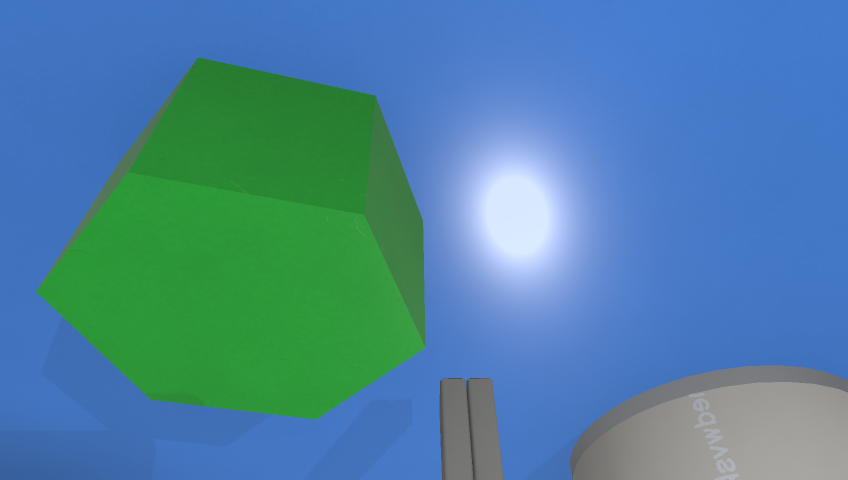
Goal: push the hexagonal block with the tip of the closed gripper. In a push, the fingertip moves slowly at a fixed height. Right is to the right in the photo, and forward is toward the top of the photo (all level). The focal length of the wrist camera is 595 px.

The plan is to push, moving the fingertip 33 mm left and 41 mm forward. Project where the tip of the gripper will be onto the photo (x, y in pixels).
(282, 257)

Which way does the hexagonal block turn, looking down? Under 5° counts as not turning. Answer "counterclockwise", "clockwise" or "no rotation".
no rotation
